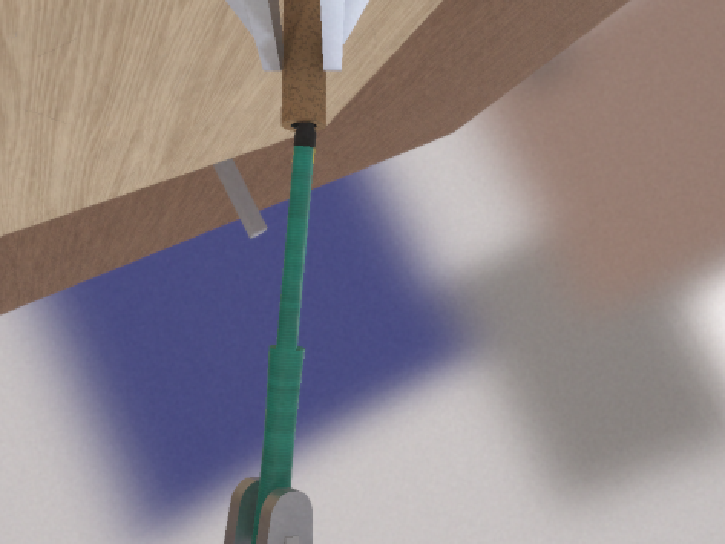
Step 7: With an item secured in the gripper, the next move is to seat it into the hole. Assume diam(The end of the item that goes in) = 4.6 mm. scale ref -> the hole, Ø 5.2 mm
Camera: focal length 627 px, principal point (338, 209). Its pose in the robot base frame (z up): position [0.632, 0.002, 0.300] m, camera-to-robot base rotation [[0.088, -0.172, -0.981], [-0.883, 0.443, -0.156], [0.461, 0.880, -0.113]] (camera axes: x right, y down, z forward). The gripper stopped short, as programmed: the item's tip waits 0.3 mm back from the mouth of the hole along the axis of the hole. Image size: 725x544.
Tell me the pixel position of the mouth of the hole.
(303, 125)

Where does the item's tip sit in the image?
(306, 122)

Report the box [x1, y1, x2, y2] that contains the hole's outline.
[291, 122, 315, 129]

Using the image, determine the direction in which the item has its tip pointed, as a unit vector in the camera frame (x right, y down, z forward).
[0.08, -0.99, 0.06]

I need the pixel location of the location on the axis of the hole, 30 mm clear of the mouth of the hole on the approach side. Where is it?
(302, 264)

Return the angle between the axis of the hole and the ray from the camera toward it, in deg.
72°

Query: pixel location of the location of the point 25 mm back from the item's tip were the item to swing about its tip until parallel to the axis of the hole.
(305, 240)

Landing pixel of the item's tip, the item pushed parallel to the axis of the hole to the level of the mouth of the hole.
(306, 121)

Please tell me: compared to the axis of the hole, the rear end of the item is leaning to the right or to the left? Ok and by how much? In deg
left, 4°

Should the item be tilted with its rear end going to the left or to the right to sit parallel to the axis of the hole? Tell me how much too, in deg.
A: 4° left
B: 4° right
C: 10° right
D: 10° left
B

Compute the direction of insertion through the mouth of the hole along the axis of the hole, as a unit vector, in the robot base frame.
[0.00, -0.46, -0.89]

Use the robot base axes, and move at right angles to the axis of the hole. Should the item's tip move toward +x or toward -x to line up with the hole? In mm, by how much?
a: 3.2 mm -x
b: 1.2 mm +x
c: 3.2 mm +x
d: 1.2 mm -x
a

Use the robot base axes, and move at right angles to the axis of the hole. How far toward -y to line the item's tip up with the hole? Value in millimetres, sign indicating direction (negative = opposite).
-0.4

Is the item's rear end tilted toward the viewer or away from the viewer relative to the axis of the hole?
away

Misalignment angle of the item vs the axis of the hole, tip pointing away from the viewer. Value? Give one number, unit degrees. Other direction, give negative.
-7

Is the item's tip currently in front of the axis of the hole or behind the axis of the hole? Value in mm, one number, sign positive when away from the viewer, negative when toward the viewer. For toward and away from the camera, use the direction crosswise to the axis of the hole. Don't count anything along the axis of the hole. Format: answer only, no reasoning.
-3.2

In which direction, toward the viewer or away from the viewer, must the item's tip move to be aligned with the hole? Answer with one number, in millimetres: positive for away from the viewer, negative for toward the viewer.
3.2

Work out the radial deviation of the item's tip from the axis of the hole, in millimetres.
3.2 mm
